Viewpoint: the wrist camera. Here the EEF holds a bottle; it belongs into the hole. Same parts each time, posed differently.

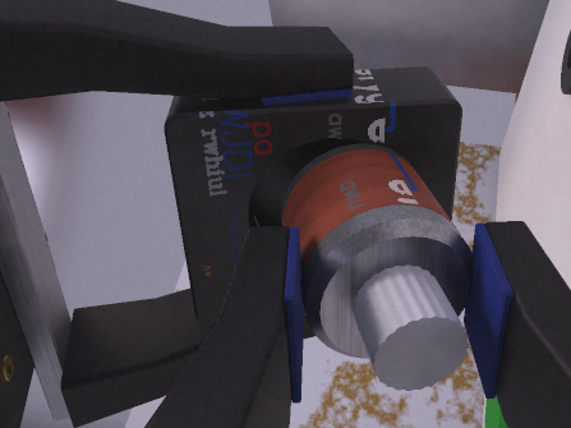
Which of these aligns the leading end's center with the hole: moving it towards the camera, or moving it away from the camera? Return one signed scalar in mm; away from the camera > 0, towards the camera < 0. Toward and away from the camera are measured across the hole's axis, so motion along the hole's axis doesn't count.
3
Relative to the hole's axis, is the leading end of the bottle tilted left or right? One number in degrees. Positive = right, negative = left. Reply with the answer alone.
-6
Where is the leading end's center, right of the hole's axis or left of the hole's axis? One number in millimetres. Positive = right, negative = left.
4

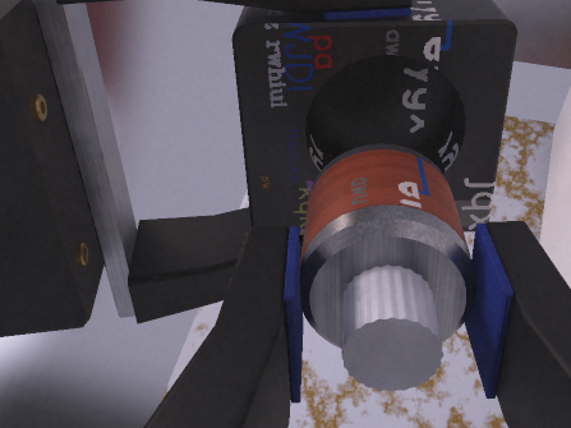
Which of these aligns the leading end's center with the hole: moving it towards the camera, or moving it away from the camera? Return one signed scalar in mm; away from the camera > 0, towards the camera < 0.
-8
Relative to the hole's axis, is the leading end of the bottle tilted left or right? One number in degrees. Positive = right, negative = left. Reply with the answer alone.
2
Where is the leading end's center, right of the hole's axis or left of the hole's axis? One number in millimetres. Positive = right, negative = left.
-4

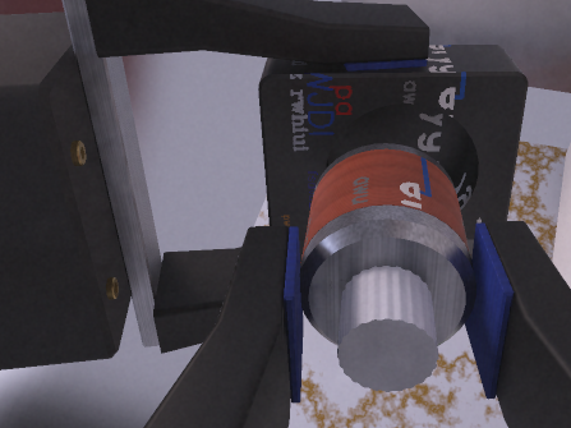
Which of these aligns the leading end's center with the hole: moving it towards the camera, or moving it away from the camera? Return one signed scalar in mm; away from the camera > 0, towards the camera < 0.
3
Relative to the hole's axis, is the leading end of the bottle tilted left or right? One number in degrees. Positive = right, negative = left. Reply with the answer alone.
3
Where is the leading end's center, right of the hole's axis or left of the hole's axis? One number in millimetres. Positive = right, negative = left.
-5

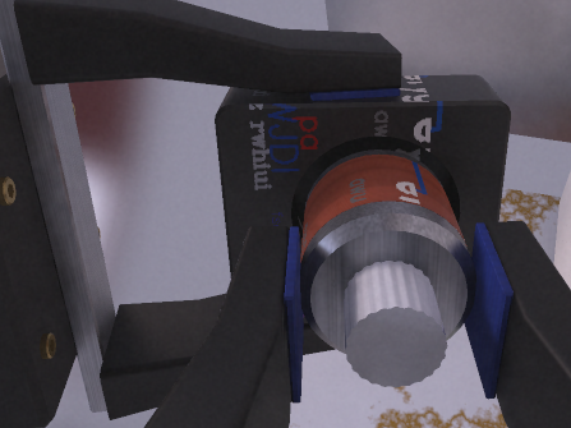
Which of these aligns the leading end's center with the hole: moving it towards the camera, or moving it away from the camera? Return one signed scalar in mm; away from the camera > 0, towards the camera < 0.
1
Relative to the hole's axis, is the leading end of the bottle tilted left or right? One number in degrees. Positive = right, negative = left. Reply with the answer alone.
0

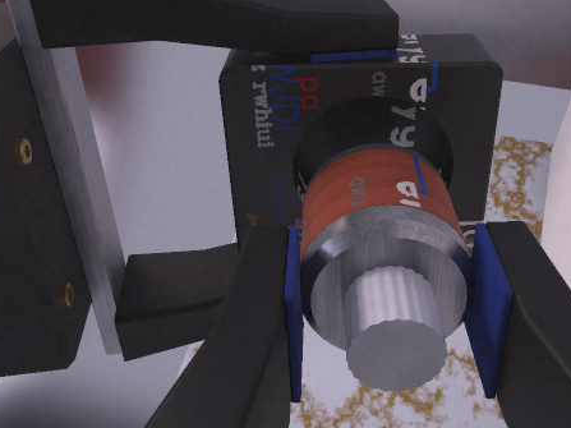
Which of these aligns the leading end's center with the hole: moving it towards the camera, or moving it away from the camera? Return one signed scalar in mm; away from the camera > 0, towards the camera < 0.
-2
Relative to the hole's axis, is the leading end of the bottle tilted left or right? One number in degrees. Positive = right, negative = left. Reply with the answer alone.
0
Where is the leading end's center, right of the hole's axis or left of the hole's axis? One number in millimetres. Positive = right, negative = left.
-1

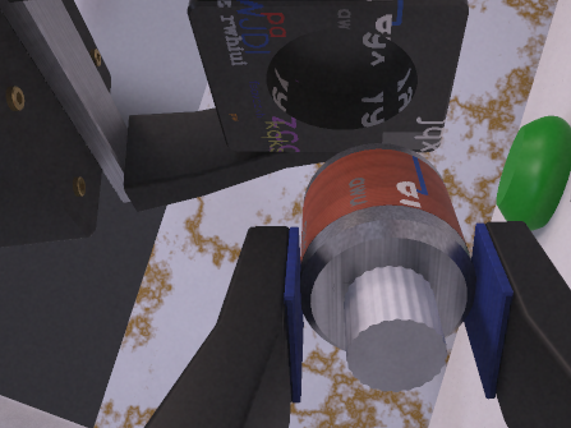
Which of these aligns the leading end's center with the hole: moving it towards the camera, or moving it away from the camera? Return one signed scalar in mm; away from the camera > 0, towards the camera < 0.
0
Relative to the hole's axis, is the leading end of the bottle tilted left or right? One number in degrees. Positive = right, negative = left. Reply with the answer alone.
-3
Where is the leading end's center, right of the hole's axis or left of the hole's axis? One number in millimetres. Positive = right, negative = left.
7

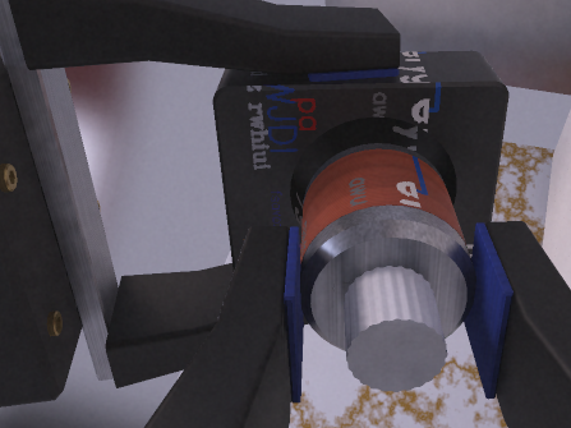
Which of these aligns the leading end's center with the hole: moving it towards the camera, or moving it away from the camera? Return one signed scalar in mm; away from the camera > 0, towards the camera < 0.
0
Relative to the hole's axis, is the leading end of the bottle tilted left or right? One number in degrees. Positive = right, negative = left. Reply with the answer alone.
0
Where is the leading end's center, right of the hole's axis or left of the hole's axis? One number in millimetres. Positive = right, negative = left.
0

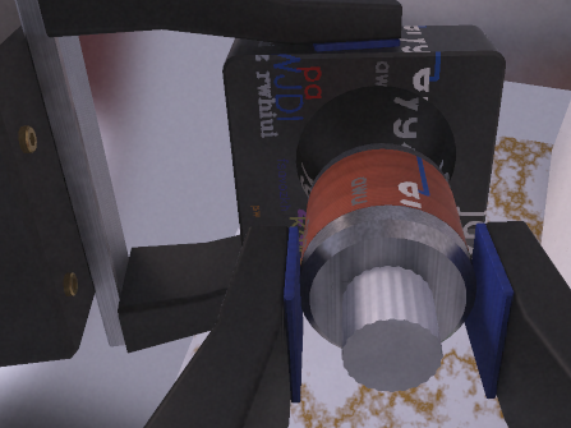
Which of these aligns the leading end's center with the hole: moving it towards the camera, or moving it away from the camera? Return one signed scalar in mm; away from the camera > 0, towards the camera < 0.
-3
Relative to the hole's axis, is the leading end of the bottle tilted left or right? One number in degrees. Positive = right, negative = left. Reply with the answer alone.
2
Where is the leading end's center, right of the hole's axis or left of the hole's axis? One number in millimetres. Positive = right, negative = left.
-1
